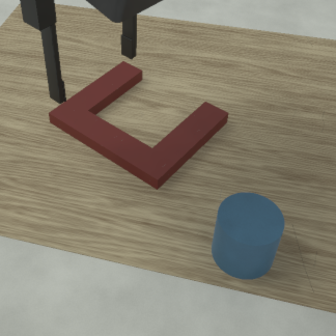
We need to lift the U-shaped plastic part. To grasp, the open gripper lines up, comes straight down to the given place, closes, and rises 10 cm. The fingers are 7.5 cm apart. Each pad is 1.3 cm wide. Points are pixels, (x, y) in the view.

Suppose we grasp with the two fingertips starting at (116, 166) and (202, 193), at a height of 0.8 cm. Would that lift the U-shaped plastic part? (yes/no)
no
